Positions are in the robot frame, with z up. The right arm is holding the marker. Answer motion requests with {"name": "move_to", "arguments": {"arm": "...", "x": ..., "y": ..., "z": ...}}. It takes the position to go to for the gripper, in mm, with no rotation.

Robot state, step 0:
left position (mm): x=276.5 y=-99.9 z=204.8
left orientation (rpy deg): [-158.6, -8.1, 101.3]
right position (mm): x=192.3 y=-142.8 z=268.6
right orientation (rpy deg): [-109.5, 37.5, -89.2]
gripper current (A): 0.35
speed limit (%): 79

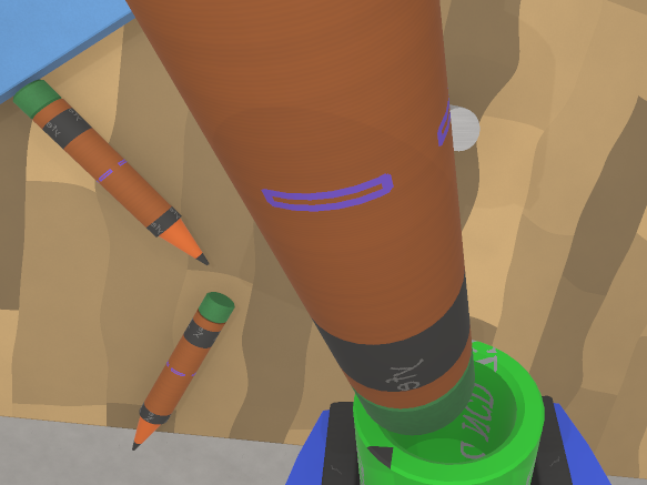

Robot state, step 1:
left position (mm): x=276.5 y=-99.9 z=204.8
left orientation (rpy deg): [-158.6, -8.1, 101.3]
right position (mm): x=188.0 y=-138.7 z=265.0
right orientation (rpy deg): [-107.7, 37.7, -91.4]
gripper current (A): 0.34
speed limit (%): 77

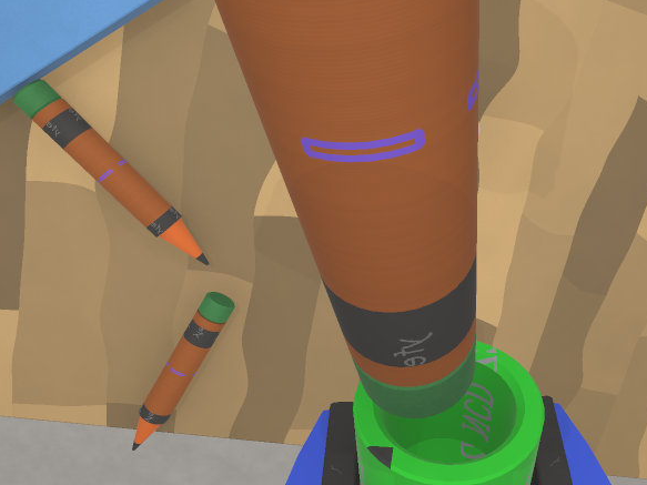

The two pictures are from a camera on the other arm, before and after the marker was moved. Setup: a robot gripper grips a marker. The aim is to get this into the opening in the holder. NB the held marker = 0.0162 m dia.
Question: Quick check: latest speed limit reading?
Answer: 77%

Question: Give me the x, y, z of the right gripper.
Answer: x=188.0 y=-138.7 z=265.0
